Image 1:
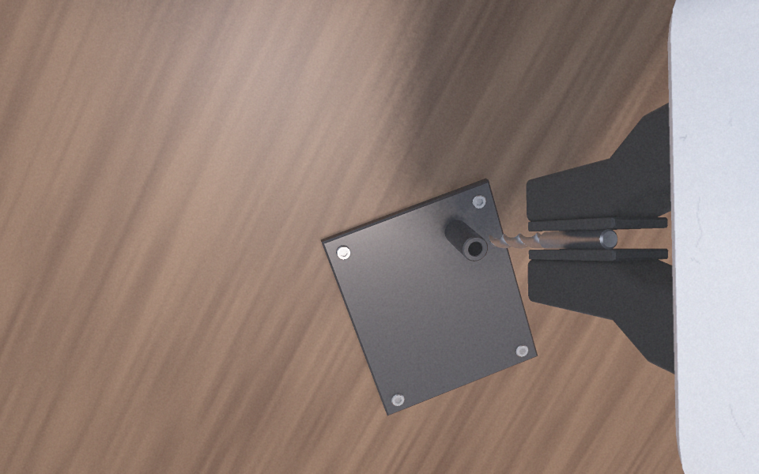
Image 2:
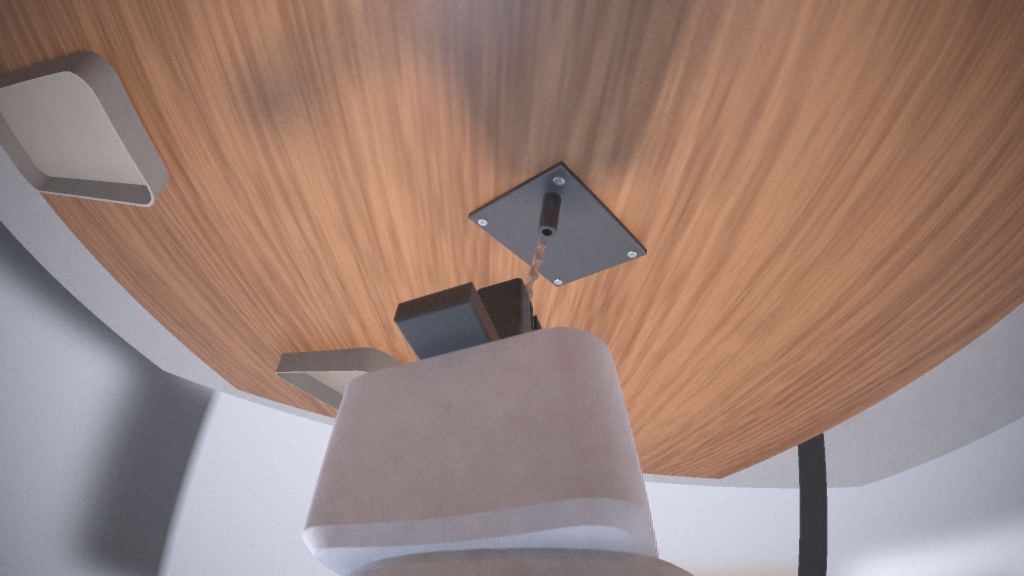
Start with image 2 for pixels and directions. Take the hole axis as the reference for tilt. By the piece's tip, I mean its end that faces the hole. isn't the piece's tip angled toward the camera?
no

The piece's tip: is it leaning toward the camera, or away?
away

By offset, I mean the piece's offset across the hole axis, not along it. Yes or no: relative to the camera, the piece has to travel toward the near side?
No

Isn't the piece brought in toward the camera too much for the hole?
Yes

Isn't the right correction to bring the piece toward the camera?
No

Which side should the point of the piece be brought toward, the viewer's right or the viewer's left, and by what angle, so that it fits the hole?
The viewer's left, 4.9°

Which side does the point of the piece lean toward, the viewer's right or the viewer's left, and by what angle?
The viewer's right, 4.9°

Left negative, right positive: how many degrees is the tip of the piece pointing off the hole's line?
4.9°

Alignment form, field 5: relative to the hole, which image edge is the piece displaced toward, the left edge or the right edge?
Left edge

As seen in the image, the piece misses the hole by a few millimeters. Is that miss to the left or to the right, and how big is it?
To the left, 0.7 mm
